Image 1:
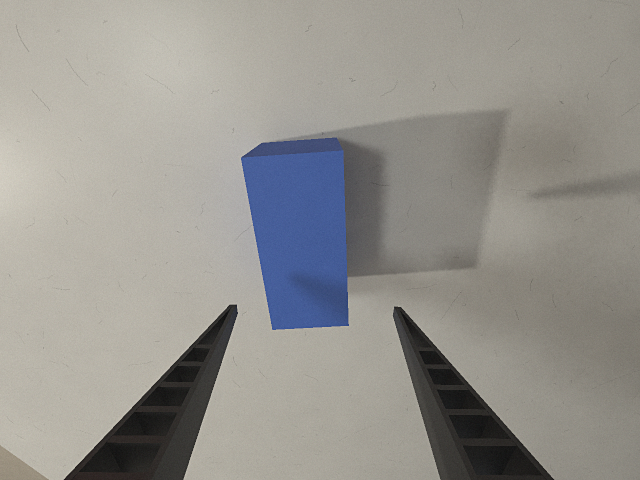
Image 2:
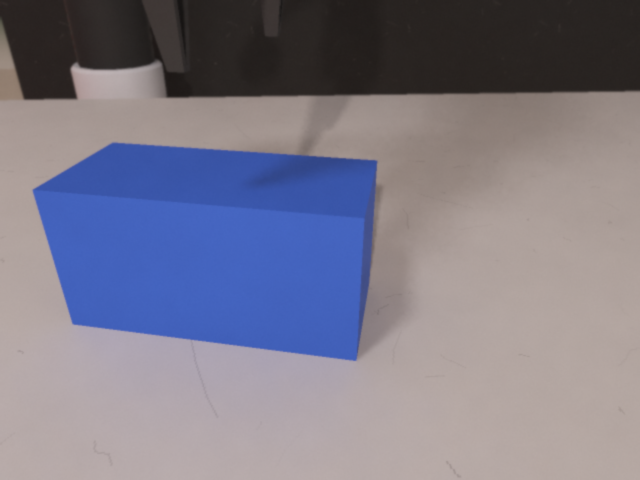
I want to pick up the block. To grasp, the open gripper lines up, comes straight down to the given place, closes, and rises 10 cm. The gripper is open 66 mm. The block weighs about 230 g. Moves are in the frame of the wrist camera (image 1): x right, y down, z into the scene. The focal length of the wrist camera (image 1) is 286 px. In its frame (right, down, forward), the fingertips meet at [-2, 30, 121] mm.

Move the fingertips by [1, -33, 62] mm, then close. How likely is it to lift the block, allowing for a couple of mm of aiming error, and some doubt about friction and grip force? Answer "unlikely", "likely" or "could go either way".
could go either way
